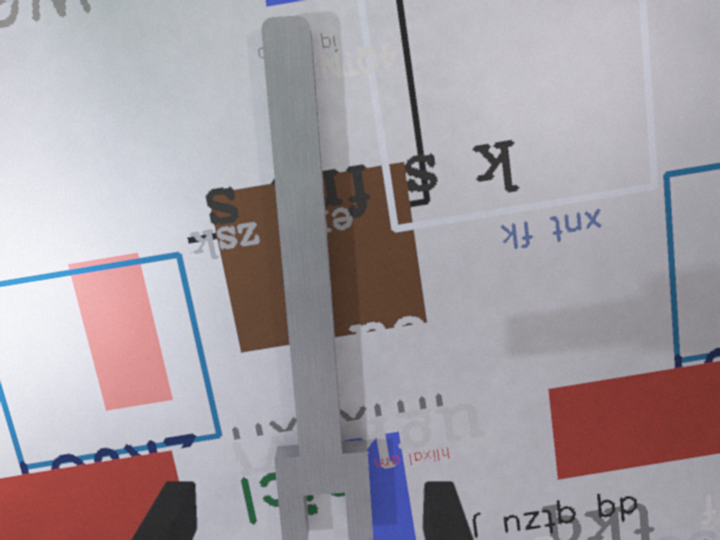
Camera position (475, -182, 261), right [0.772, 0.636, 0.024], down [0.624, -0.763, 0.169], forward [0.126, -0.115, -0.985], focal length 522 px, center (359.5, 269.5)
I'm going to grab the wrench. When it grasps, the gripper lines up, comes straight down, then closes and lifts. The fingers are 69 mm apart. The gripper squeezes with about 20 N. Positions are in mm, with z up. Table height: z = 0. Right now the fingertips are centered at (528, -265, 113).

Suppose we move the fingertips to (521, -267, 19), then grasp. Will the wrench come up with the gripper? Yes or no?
No

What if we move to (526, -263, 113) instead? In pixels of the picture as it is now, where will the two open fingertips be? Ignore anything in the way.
(198, 493) and (422, 493)
